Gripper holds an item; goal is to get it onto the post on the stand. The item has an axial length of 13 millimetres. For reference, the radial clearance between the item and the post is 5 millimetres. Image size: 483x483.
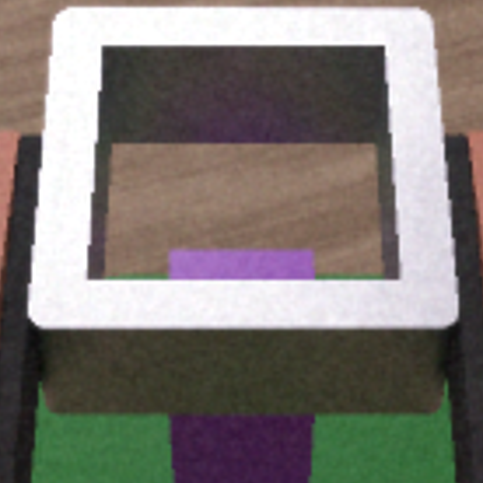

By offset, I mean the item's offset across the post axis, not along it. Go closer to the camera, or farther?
Farther.
